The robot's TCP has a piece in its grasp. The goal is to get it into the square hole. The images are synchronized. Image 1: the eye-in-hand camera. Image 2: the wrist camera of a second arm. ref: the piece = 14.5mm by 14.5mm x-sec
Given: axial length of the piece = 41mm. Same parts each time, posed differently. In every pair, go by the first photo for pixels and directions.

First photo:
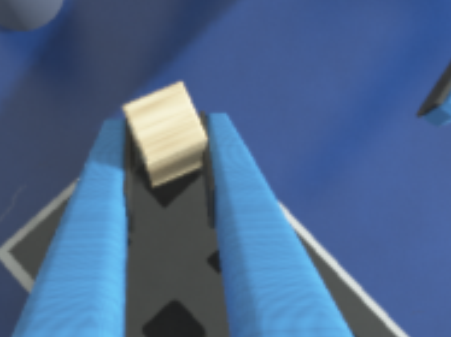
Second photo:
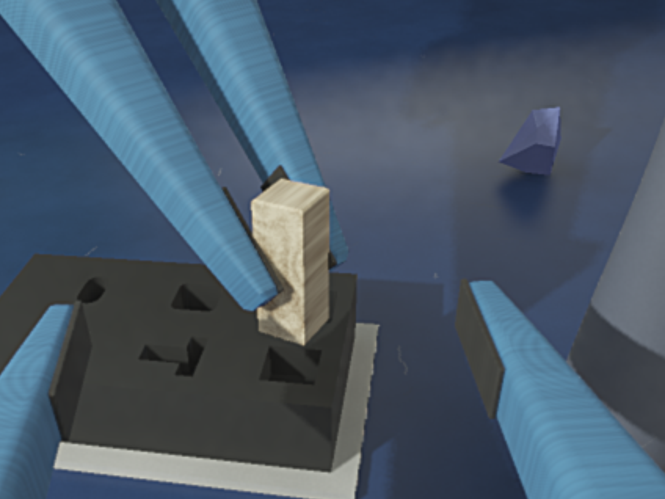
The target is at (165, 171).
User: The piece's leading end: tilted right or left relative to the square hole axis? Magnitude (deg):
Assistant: 1° right

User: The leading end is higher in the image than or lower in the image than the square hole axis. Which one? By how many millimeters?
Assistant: 2.5 mm higher

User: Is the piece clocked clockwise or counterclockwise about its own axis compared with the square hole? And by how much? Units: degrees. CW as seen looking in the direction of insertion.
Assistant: 20° clockwise

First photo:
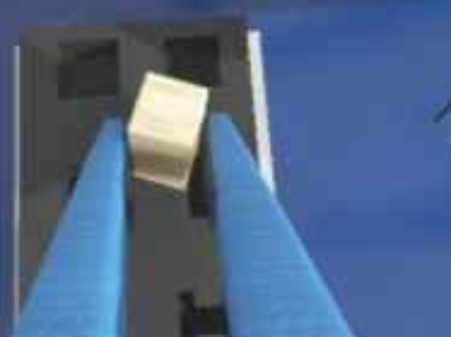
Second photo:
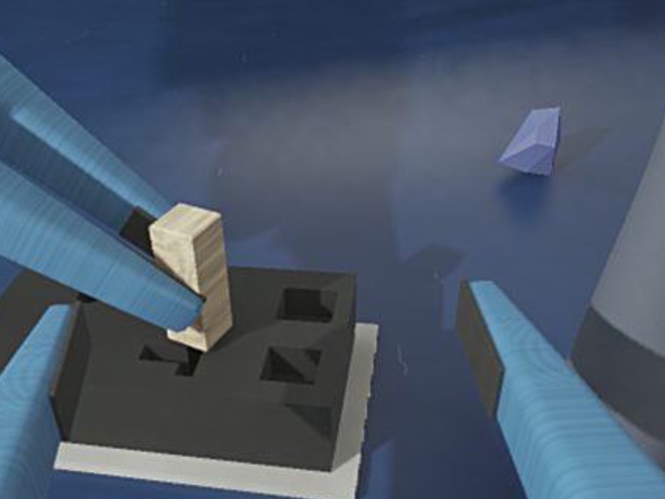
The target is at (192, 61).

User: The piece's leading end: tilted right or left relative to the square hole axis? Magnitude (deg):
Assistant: 1° left

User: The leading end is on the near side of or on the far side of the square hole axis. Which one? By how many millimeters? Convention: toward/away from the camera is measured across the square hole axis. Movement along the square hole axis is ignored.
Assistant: 31.1 mm to the near side

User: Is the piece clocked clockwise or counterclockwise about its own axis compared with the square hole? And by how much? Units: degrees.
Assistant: 20° clockwise

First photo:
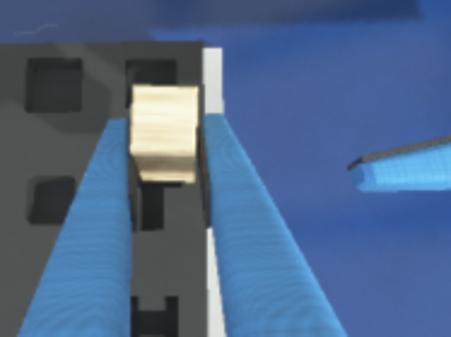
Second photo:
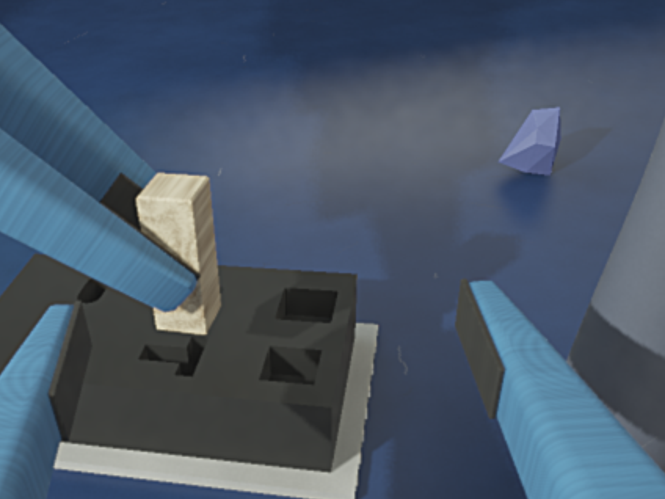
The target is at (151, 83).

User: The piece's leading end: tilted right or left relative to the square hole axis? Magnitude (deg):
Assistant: 1° right

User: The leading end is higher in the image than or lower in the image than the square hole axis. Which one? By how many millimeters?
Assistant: 27.9 mm lower

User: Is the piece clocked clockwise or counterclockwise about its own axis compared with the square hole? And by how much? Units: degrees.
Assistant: 3° clockwise
